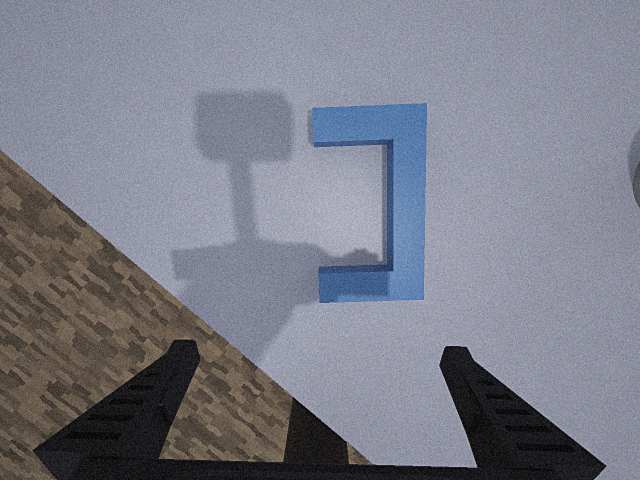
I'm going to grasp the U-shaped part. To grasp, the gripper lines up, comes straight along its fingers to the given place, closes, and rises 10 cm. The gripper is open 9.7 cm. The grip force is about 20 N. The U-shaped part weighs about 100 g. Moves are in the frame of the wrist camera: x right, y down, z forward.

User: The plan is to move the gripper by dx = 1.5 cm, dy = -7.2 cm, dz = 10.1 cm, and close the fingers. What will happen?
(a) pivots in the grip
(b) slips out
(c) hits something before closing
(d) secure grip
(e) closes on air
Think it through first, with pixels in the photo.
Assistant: Open fingertips: (274, 202) and (405, 205)
Their height above the table: 0.7 cm
Way in: a finger hits the U-shaped part at (420, 221).
Answer: c

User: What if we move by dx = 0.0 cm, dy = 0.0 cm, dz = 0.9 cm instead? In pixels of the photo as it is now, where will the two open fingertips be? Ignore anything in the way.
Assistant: (207, 342) and (432, 347)

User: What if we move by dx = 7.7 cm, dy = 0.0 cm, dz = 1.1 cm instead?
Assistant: (385, 341) and (608, 346)

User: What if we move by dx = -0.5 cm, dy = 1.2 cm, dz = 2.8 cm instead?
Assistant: (213, 353) and (408, 358)

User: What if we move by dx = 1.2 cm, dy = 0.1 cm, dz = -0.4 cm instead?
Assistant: (226, 357) and (478, 364)
